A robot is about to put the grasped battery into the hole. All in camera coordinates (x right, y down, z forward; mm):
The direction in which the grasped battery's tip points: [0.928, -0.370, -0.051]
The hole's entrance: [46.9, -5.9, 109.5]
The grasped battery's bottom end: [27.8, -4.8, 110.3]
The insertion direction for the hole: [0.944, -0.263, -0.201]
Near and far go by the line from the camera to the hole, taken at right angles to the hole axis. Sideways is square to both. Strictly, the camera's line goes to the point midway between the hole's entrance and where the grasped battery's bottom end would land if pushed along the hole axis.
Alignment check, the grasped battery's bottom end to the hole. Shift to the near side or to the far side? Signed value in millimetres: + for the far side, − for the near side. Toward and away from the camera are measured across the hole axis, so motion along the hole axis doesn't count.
3.1
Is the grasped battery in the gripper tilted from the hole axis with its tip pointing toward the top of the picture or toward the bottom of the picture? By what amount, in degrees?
7 degrees up
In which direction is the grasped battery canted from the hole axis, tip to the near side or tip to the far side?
Far side
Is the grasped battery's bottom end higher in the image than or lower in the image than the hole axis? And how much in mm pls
4.0 mm higher
